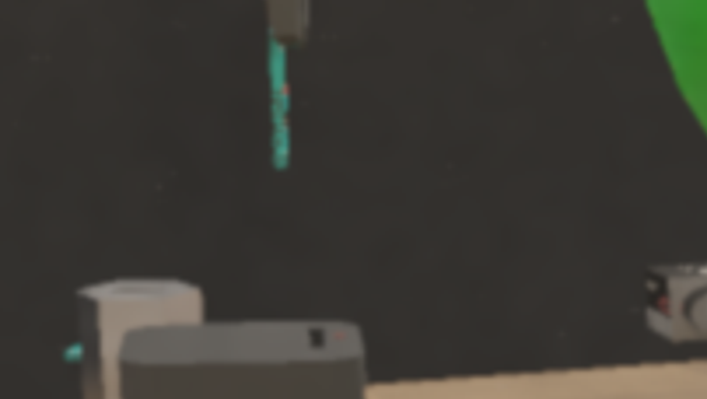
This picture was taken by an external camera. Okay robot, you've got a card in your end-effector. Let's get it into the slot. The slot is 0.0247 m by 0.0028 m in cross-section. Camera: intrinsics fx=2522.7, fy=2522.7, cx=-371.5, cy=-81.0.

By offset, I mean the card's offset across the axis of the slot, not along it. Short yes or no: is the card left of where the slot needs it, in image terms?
Yes
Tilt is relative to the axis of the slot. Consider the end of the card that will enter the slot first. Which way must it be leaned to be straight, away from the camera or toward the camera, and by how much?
Toward the camera, 10°
